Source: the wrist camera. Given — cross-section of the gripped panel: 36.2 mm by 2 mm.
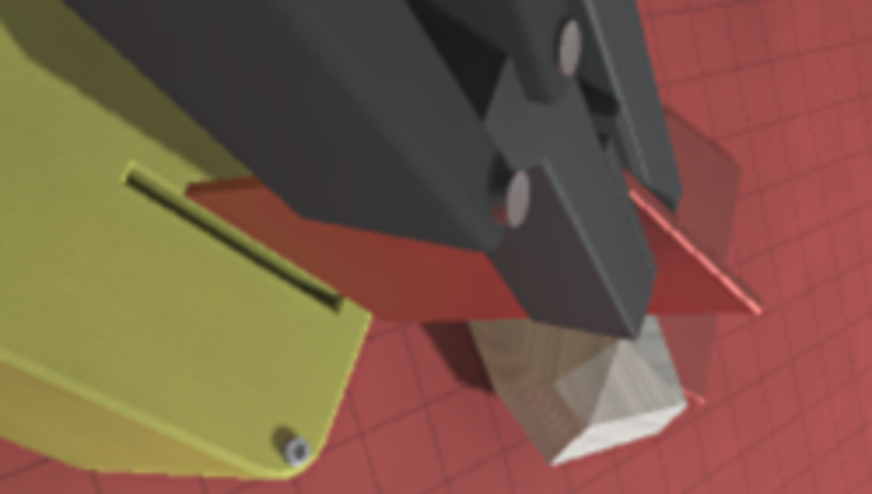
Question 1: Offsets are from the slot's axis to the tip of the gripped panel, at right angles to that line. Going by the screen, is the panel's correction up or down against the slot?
The correction is up on the screen.
